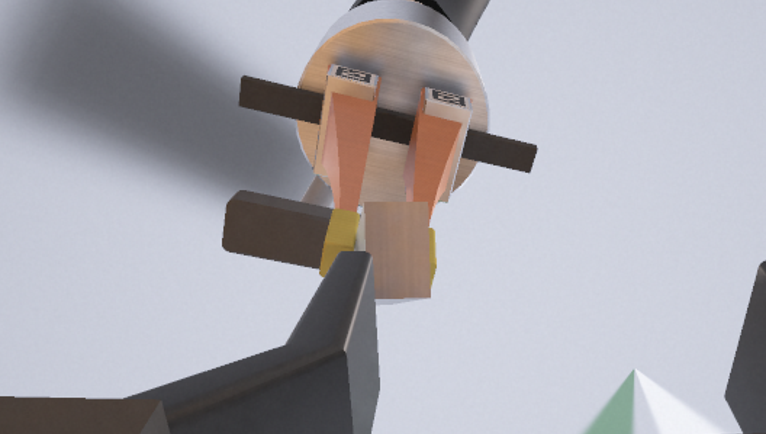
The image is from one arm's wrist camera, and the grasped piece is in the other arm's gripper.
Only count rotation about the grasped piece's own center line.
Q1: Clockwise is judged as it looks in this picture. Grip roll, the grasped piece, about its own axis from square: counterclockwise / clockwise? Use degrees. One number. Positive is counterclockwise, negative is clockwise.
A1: 12
